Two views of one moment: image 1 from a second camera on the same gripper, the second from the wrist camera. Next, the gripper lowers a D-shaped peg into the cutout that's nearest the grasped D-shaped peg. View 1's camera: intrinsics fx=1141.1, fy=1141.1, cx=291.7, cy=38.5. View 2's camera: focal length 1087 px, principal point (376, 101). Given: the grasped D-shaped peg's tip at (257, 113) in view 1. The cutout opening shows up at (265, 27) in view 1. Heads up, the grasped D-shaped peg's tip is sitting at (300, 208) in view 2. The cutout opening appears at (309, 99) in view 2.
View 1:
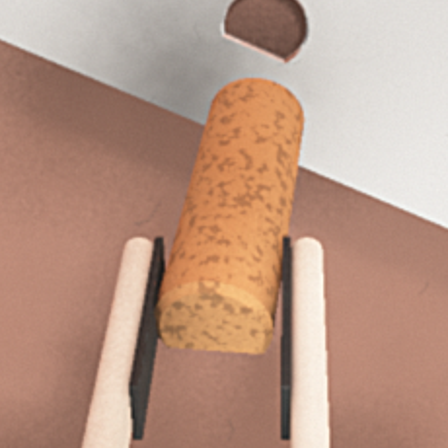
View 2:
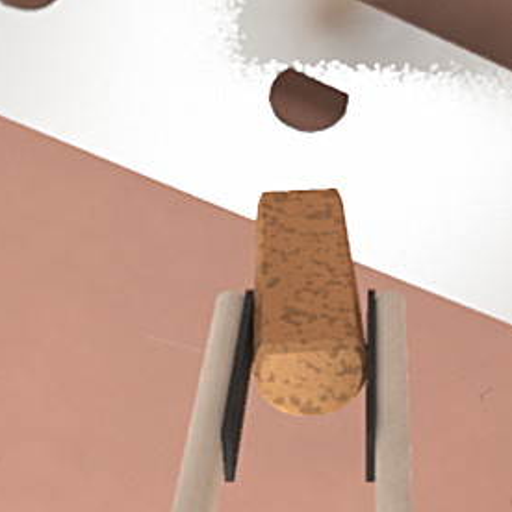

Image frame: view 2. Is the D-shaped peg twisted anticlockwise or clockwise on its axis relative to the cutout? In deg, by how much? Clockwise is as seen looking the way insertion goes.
anticlockwise, 27 degrees
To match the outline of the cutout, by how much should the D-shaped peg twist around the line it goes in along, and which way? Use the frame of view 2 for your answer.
Clockwise, 27°.
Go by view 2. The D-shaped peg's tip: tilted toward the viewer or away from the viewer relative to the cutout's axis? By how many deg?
away, 9 degrees
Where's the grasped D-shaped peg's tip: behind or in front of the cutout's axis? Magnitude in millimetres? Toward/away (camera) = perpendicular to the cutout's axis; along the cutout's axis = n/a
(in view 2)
behind, 0.4 mm
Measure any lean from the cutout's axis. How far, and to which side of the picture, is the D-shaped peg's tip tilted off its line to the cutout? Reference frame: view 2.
6° to the left
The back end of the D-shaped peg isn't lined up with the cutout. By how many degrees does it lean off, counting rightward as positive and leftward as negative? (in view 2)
+6°
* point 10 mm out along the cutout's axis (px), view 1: (265, 46)
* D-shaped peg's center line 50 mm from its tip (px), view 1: (216, 310)
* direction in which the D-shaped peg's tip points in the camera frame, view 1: [0.10, -0.52, 0.85]
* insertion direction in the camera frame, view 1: [-0.03, -0.40, 0.92]
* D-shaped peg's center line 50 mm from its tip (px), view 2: (310, 356)
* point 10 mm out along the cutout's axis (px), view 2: (305, 121)
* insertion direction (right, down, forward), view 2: [0.03, -0.50, 0.87]
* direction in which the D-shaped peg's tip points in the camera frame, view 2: [-0.10, -0.37, 0.92]
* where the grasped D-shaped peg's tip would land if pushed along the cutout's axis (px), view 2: (316, 102)
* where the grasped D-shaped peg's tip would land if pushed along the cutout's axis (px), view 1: (257, 24)
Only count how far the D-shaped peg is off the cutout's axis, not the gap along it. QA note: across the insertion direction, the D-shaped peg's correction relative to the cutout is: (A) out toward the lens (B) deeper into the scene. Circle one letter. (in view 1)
B
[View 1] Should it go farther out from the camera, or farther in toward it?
Farther out from the camera, 0.7 mm.
